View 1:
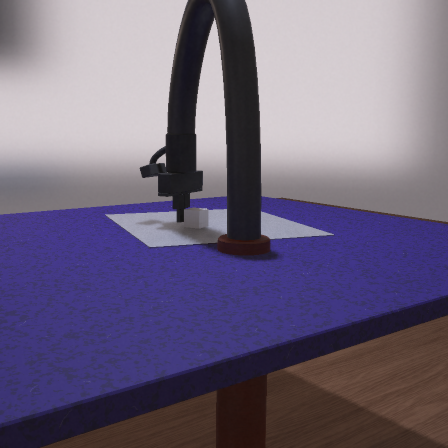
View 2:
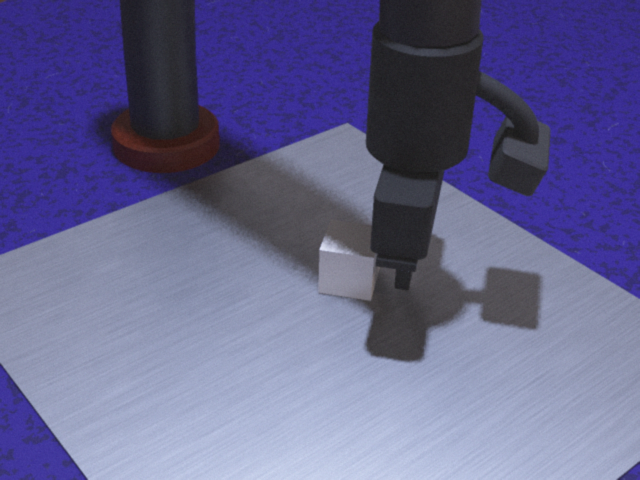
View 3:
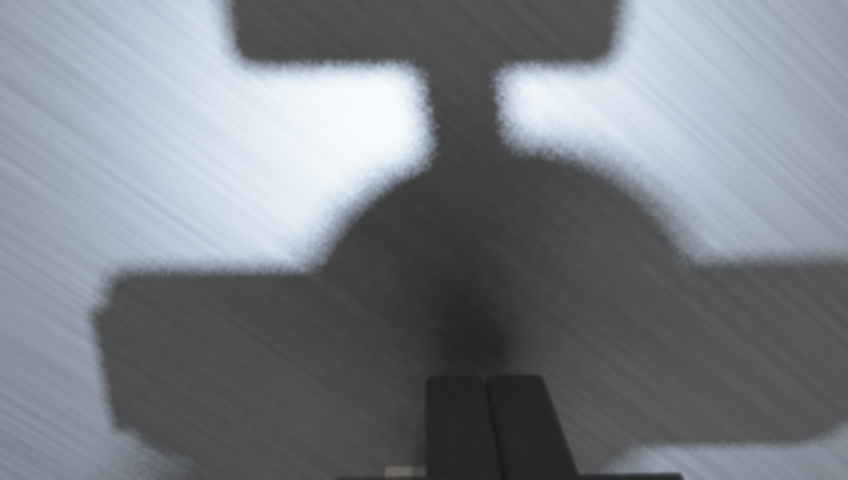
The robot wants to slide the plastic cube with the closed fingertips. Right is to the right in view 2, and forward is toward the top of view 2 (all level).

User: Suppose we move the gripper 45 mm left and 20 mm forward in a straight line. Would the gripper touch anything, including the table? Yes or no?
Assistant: Yes
